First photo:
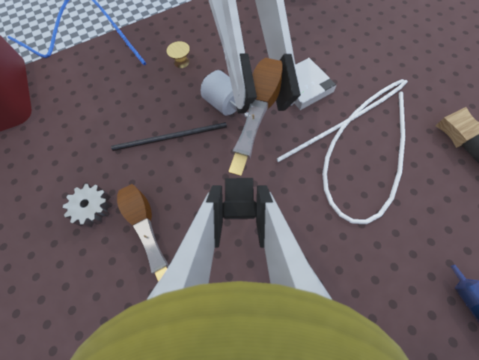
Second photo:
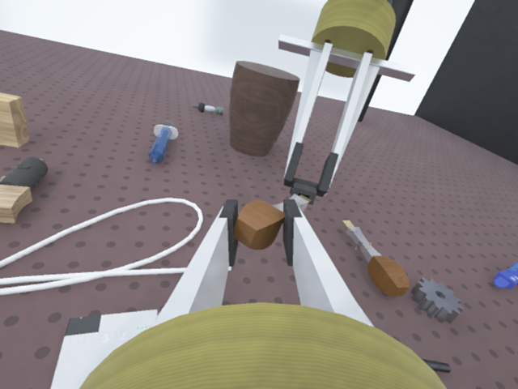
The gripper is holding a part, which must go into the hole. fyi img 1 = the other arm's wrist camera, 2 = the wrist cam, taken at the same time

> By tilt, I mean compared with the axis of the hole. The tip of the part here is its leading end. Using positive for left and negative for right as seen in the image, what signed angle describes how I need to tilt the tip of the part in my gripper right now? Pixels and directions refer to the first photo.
-20°
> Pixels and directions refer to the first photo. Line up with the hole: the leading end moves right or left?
Right
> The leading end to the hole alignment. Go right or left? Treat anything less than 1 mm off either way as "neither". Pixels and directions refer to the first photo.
Right
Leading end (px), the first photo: (235, 173)
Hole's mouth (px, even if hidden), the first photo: (238, 179)
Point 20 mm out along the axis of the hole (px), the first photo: (238, 148)
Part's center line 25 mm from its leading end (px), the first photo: (247, 138)
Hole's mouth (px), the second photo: (303, 196)
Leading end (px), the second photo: (306, 198)
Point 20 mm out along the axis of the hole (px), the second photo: (301, 205)
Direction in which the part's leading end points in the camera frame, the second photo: [0.49, -0.18, 0.85]
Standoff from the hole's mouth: 3.7 mm
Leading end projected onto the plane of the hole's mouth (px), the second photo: (306, 197)
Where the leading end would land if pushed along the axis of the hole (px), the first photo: (235, 179)
